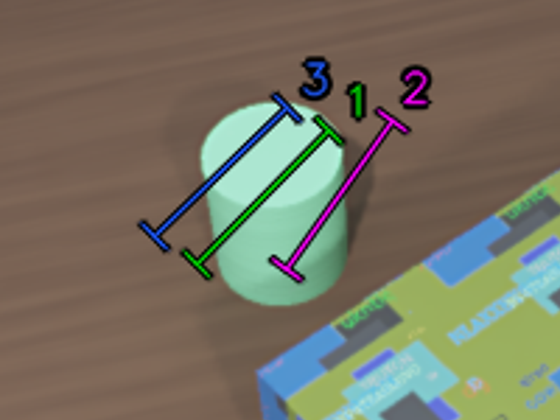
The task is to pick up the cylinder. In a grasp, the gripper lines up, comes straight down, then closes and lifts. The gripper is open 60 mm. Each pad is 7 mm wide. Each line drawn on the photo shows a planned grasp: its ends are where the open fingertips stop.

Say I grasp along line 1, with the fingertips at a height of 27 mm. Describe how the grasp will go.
It's held firmly, and lifts cleanly.
